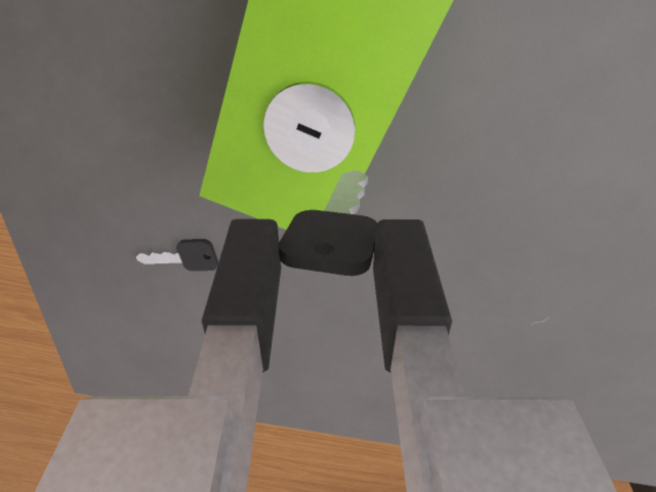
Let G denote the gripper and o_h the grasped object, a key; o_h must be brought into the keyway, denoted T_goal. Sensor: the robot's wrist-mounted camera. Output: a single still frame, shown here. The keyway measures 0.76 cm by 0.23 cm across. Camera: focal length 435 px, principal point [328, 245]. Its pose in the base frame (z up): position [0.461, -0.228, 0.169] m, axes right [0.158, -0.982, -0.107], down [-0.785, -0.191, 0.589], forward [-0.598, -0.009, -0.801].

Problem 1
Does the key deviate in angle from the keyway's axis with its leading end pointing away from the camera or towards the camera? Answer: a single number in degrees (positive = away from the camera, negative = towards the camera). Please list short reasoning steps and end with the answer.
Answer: If it were straight, the key would be seen about 27° from end-on
It's seen about 25° from end-on
Its tail end leans 27 - 25 = 2° towards the camera, so its leading end points away from the camera
Answer: 2
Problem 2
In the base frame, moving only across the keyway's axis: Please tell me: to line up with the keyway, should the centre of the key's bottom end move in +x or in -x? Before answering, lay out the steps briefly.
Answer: Move right ≈ -16.1 mm, along [-0.06, -1.00, 0.00]
Move away from the camera ≈ -0.4 mm, along [-1.00, 0.06, 0.00]
x: -16.1 × -0.06 + -0.4 × -1.0 = 1.4 mm
Answer: +x
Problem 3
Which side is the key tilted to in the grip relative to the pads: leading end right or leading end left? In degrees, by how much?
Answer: right, 13 degrees
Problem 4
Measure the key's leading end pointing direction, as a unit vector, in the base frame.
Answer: [-0.03, -0.12, -0.99]
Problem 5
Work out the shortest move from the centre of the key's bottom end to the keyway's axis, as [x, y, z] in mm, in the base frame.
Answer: [1.3, 16.0, 0.0]
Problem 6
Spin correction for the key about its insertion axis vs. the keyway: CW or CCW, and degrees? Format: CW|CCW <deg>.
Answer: CW 22
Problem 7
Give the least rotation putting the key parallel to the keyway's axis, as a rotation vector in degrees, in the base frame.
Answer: [7, -2, 0]
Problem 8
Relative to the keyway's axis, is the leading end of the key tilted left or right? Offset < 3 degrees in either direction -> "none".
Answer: right
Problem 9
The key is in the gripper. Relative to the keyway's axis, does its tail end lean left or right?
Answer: left
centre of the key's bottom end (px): [356, 174]
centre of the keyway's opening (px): [308, 131]
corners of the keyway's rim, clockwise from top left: [298, 122], [322, 132], [319, 139], [295, 129]
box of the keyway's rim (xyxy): [295, 122, 322, 139]
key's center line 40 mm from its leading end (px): [322, 257]
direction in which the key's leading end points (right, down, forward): [0.22, -0.54, 0.82]
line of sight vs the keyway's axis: 23 degrees
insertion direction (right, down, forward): [0.11, -0.59, 0.80]
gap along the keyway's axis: 19.2 mm
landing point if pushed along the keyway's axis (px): [360, 145]
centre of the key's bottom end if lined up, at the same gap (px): [298, 158]
